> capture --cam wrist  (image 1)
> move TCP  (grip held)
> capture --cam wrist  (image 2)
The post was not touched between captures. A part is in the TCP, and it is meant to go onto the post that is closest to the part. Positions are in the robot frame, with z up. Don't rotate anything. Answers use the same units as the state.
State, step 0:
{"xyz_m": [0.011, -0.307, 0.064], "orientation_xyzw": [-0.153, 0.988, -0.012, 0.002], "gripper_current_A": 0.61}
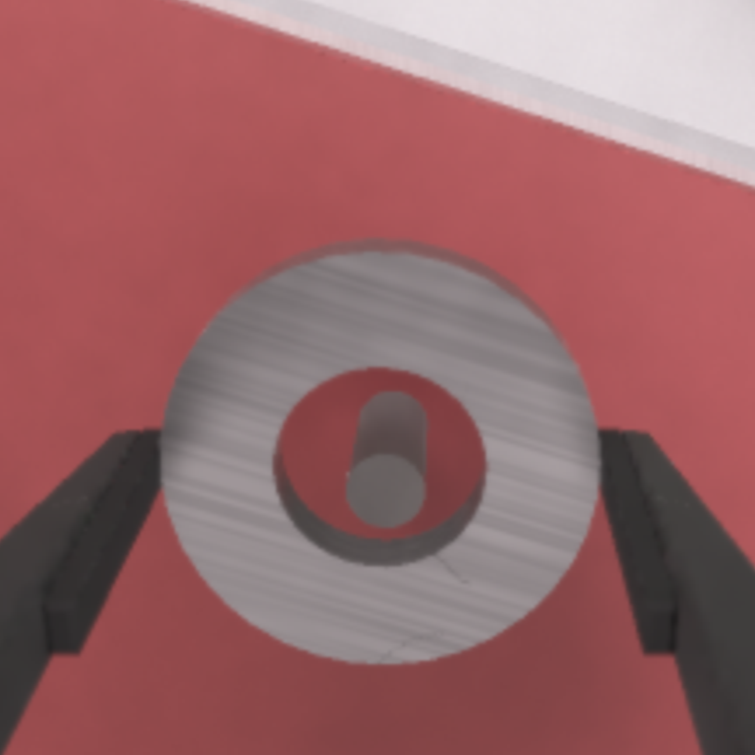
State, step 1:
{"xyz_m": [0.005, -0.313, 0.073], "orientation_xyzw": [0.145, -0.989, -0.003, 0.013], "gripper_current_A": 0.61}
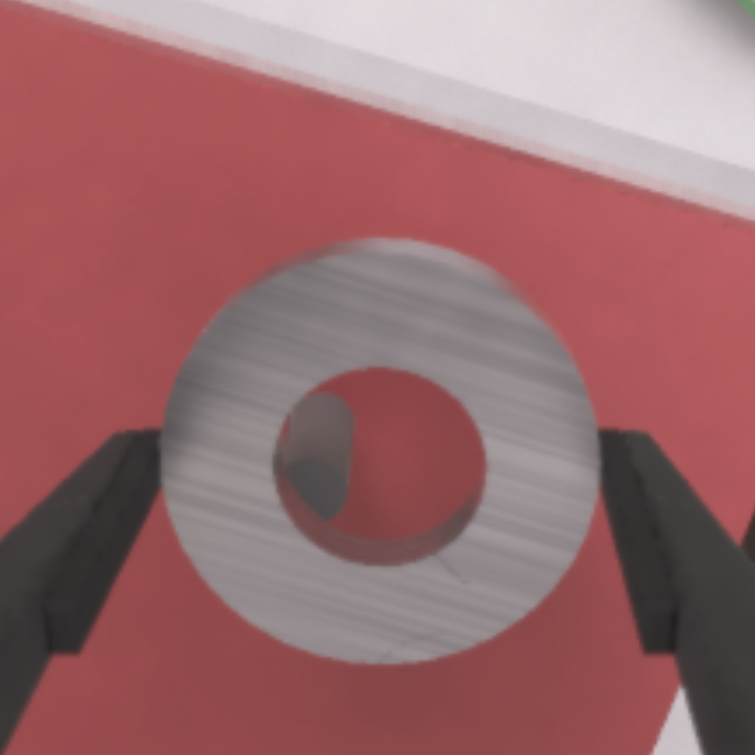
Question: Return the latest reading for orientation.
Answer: [0.145, -0.989, -0.003, 0.013]
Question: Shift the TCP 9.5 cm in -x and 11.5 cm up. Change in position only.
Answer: [-0.095, 0.000, 0.115]
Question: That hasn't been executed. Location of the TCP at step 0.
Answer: [0.011, -0.307, 0.064]
